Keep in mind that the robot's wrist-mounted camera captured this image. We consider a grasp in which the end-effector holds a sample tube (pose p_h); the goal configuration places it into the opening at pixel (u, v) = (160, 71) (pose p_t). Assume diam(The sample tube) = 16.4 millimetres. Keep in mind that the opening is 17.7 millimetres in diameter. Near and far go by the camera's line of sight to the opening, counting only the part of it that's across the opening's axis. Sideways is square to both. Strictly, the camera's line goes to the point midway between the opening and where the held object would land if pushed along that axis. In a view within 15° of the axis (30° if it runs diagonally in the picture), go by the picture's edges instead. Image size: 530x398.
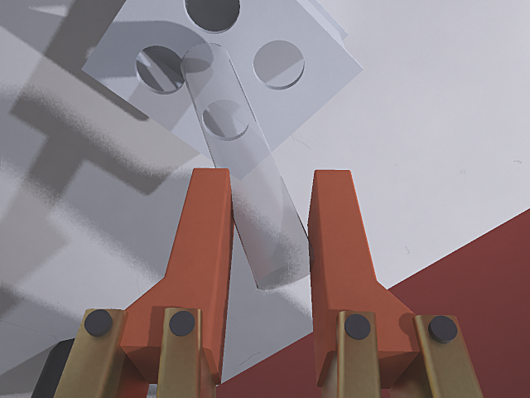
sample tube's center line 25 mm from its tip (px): [226, 118]
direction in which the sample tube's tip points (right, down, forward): [-0.33, -0.83, 0.45]
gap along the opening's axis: 6.5 mm
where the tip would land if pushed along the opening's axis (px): [206, 54]
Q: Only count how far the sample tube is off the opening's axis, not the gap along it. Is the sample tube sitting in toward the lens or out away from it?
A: in
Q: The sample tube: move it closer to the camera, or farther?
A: Farther
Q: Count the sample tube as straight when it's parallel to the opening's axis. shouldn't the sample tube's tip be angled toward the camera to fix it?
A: no
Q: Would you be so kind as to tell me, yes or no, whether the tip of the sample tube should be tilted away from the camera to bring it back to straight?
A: Yes
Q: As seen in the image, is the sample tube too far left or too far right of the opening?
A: Too far right
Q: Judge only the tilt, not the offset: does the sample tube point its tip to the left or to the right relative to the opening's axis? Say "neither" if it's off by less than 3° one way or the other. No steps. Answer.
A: left
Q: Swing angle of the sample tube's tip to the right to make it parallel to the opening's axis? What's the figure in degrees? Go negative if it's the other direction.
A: 27
